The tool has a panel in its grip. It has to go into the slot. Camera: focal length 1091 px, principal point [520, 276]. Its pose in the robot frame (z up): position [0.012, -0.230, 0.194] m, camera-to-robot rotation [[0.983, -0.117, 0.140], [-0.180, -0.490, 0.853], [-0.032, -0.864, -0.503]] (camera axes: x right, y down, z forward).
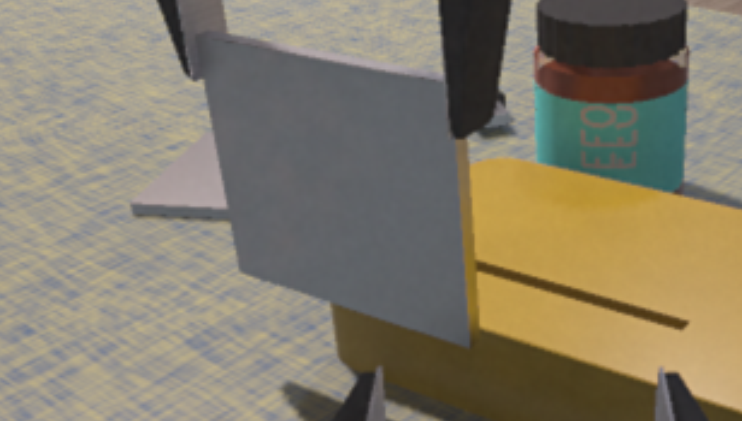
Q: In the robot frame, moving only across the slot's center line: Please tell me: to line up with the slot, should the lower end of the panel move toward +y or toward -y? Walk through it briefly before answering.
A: Move to the right ≈ 44.3 mm, along [1.00, -0.09, 0.00]
Move away from the viewer ≈ 1.9 mm, along [0.09, 1.00, 0.00]
y: 44.3 × -0.09 + 1.9 × 1.0 = -2.1 mm
Answer: -y

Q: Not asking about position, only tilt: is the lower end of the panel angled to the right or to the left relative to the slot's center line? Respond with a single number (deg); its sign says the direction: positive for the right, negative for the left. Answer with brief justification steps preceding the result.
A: Lower end at [353, 304]
50 mm back along its center line: [324, 89]
If it were straight, that would be at [325, 89]
The difference has a component of 1.2 px to the left
At about 5.11 px/mm, that's 1.2 / 5.11 = 0.2 mm
Its top leans asin(0.2 / 50) = 0° that way
Answer: 0

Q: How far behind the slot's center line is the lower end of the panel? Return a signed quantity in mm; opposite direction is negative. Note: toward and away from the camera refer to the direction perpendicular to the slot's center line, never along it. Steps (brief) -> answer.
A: Lower end at [353, 304], slot at [552, 287]
Gap along the axis ≈ 0.4 mm
Pushed straight in, it lands at [353, 306]
Its miss has a component of 4.3 px toward the viewer
Scale that way ≈ 2.32 px/mm
Offset = 4.3 / 2.32 = 1.9 mm
Answer: -1.9

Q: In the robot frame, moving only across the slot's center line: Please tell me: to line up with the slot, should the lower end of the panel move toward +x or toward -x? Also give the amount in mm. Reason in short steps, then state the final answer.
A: Move to the right ≈ 44.3 mm, along [1.00, -0.09, 0.00]
Move away from the viewer ≈ 1.9 mm, along [0.09, 1.00, 0.00]
x: 44.3 × 1.0 + 1.9 × 0.09 = 44.5 mm
Answer: +x, 44.5 mm

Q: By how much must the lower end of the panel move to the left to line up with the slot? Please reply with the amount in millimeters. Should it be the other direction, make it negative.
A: -44.3

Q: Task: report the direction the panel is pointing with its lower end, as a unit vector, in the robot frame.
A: [0.00, -0.01, -1.00]

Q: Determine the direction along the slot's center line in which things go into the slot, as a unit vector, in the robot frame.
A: [0.00, 0.00, -1.00]

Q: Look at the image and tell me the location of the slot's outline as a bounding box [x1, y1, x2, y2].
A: [428, 249, 690, 331]

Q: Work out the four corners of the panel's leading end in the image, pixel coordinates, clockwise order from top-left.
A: [239, 273], [251, 266], [480, 340], [470, 349]

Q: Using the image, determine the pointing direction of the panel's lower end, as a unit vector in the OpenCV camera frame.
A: [0.04, 0.87, 0.50]

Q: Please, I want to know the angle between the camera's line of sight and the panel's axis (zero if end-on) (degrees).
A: 59°

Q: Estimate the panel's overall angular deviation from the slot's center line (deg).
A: 0°
